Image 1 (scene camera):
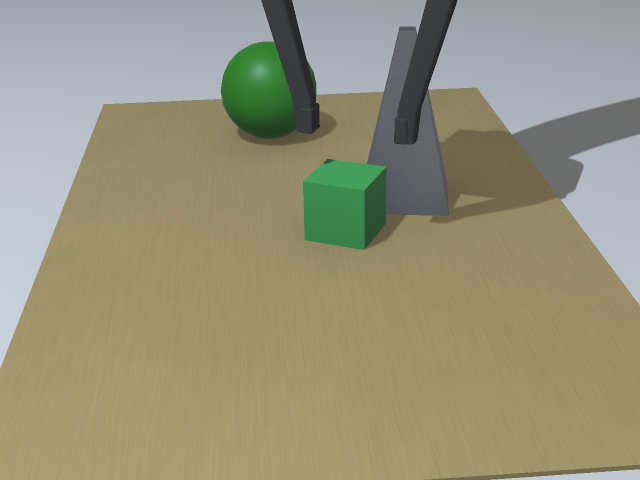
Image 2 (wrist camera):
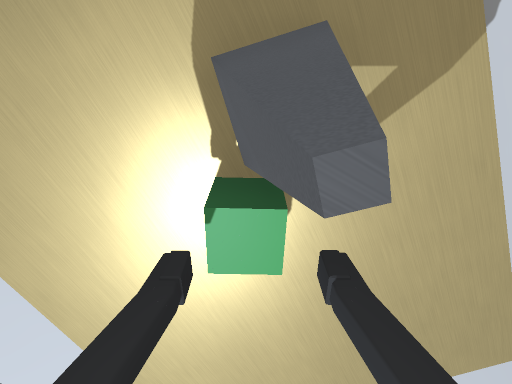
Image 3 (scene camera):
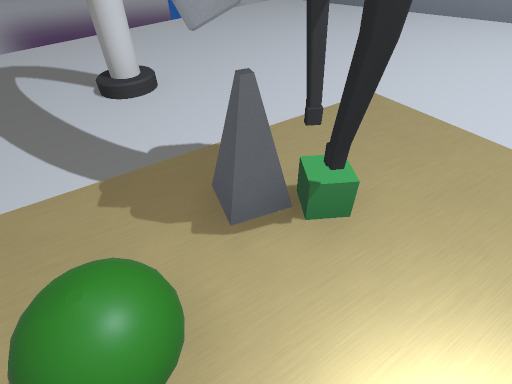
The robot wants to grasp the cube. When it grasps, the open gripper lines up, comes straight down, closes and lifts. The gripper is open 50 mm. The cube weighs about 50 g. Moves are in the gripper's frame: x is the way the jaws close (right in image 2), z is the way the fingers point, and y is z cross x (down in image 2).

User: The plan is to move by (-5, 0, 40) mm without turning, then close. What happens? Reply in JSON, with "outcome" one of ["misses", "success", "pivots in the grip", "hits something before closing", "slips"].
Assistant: {"outcome": "success"}
